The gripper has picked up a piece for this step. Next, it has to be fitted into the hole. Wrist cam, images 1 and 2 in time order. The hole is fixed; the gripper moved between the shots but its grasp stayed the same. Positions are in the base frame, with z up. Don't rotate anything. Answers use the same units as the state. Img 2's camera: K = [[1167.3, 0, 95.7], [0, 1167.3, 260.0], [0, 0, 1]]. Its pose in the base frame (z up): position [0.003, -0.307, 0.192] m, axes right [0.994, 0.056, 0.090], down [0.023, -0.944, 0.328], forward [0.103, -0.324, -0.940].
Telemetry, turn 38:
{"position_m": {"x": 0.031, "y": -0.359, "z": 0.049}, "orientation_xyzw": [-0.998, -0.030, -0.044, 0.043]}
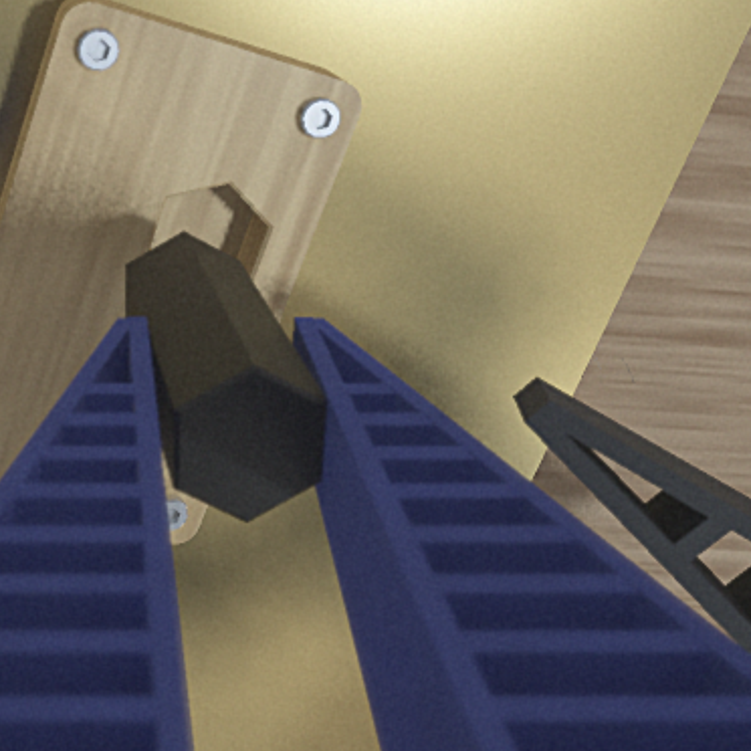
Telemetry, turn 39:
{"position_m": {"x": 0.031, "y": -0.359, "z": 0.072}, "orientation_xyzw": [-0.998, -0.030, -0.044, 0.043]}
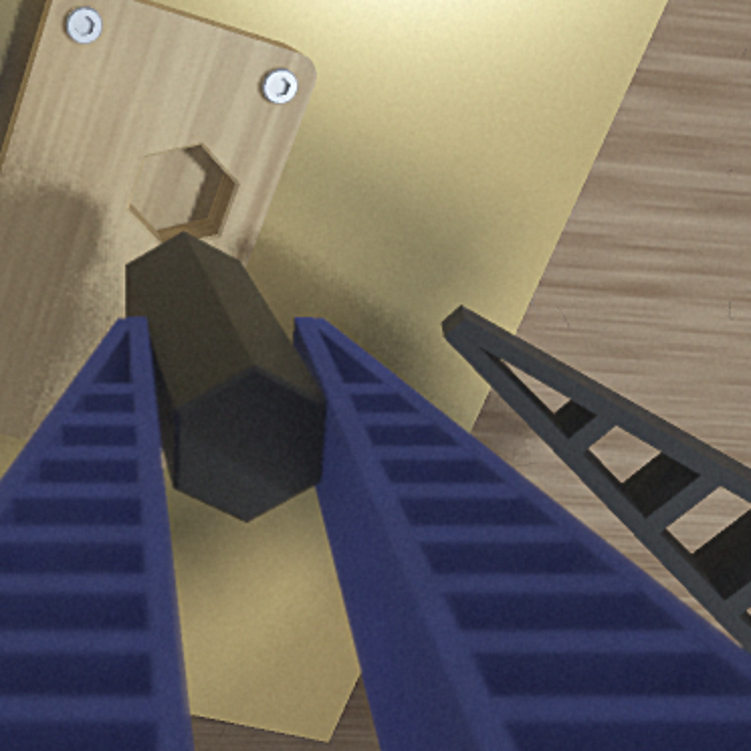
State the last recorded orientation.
[-0.998, -0.030, -0.044, 0.043]

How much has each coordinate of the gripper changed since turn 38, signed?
{"x": 0.000, "y": 0.000, "z": 0.023}

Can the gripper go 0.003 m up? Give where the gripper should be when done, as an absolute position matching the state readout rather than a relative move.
{"x": 0.031, "y": -0.359, "z": 0.075}
